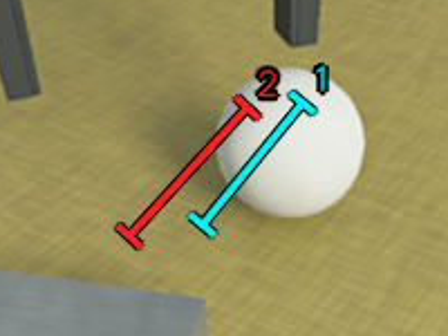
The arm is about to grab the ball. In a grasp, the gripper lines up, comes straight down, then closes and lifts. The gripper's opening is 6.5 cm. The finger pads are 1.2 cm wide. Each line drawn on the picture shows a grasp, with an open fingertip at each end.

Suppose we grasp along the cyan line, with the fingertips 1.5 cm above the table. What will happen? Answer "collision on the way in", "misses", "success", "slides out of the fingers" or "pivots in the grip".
success
